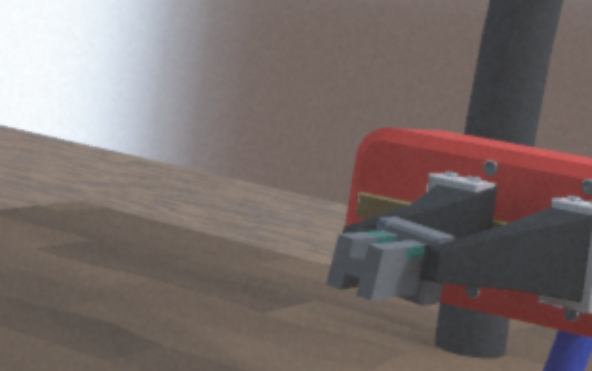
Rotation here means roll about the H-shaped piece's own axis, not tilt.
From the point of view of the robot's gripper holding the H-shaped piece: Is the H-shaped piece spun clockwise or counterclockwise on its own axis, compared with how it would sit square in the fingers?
Counterclockwise
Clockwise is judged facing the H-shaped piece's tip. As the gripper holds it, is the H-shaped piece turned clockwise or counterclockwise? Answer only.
Clockwise
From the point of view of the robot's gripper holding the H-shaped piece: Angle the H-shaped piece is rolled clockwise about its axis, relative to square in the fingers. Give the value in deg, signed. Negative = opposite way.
-6
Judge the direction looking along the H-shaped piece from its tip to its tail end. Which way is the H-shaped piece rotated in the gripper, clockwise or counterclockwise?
Clockwise
